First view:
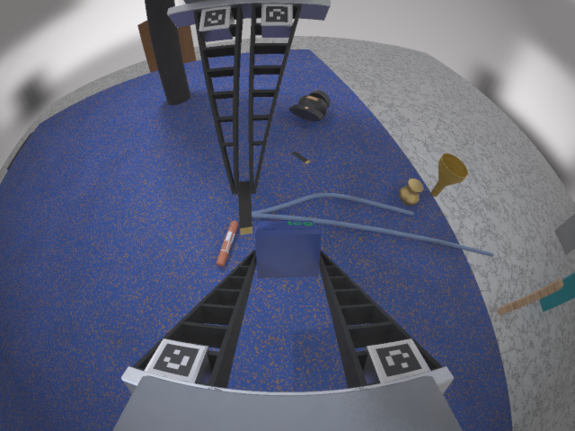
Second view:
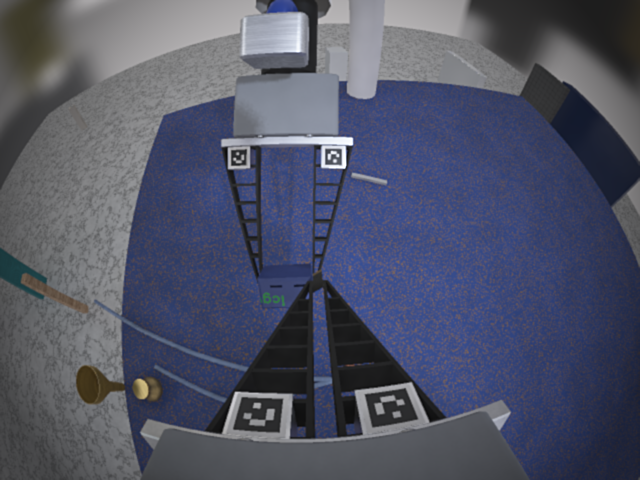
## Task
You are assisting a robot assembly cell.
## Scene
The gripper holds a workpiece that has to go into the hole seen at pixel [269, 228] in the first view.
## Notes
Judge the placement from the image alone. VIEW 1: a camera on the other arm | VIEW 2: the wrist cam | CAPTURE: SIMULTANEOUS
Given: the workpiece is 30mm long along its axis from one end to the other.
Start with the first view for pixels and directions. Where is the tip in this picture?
[246, 234]

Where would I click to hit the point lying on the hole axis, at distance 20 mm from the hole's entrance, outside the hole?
[268, 196]

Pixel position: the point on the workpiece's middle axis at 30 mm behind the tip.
[244, 181]

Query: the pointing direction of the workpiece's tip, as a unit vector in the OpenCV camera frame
[0.00, 0.97, 0.25]

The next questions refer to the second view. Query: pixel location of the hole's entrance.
[299, 285]

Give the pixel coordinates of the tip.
[317, 271]

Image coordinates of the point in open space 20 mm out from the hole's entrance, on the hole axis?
[298, 298]

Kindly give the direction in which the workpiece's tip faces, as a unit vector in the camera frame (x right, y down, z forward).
[-0.03, -0.24, 0.97]

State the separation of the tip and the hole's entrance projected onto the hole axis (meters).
0.000 m

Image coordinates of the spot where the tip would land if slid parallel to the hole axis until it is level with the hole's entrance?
[317, 271]

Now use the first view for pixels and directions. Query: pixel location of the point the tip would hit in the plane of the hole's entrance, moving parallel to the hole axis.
[246, 234]

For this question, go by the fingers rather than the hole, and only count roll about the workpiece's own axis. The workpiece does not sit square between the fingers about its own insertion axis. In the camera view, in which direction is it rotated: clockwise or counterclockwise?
Counterclockwise

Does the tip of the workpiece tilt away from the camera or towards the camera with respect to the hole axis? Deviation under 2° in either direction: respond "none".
none

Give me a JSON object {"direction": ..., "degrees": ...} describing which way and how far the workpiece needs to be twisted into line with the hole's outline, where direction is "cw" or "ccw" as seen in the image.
{"direction": "cw", "degrees": 28}

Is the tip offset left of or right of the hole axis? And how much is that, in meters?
left, 0.014 m

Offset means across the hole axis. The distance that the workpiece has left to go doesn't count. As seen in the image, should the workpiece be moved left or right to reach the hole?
Right

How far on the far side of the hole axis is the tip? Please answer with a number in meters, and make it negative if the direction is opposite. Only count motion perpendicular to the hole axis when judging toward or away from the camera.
-0.009

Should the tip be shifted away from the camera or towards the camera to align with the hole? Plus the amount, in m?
away, 0.009 m
